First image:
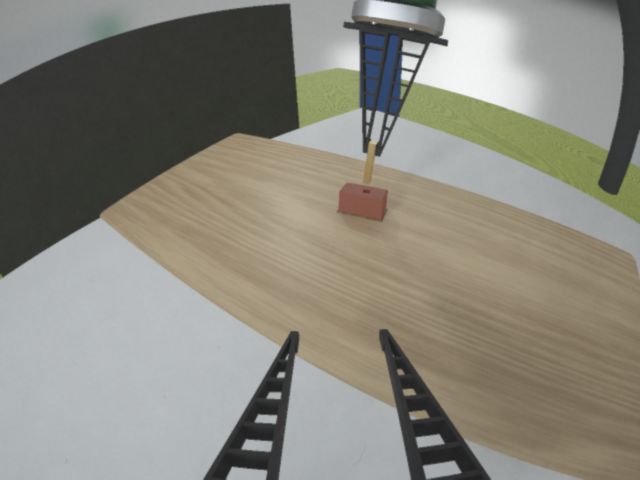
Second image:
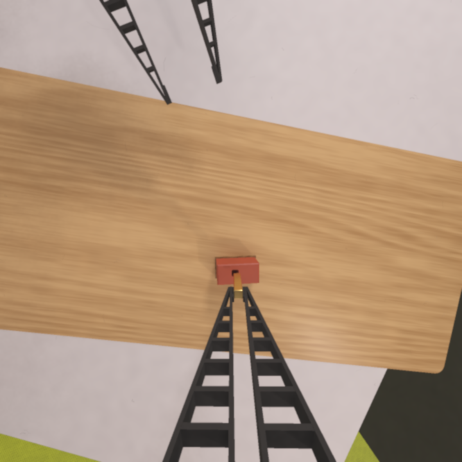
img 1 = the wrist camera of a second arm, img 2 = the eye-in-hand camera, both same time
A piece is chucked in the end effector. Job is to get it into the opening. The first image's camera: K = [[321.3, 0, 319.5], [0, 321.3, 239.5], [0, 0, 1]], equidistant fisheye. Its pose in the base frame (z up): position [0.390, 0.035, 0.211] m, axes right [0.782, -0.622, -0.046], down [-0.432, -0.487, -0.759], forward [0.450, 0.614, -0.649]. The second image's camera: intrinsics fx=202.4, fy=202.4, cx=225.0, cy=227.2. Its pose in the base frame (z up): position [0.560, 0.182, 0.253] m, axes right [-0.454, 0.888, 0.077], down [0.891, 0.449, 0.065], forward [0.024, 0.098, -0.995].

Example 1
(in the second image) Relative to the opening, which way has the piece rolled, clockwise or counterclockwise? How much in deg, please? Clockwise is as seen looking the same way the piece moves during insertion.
Hard to tell from this view: probably between 11° clockwise and 25° counterclockwise. A closer look or another angle would help.
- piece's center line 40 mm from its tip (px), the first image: (372, 148)
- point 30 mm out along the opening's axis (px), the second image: (238, 283)
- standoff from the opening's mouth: 11.1 mm
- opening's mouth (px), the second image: (235, 273)

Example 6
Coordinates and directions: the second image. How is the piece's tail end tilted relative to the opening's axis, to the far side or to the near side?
near side

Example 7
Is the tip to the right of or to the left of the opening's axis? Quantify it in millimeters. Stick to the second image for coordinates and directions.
right, 0.7 mm
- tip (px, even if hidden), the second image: (237, 276)
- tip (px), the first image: (366, 182)

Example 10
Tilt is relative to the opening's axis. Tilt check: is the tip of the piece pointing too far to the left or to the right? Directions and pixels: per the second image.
right

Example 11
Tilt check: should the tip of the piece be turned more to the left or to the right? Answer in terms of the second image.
left
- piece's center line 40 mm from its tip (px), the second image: (238, 291)
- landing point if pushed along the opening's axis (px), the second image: (235, 272)
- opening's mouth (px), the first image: (366, 191)
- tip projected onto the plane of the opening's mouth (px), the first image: (366, 191)
